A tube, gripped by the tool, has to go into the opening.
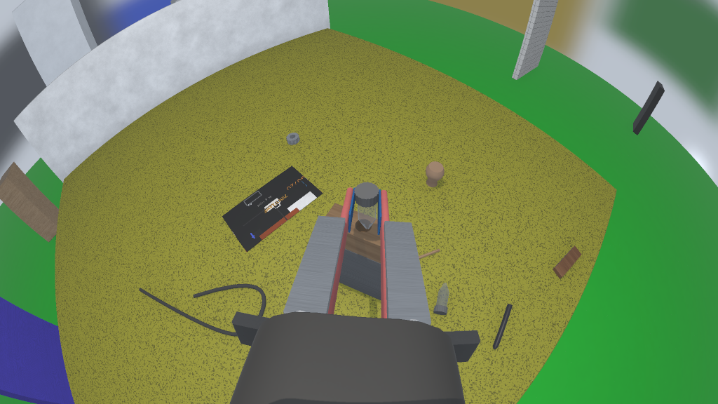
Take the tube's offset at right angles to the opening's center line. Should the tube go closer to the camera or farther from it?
Farther

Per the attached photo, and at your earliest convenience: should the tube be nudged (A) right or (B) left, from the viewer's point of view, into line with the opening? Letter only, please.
B

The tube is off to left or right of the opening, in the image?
Right

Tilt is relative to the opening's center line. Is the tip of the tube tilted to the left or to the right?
The tip is tilted to the right.

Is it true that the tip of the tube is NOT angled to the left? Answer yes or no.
yes

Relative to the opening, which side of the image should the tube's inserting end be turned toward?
Left
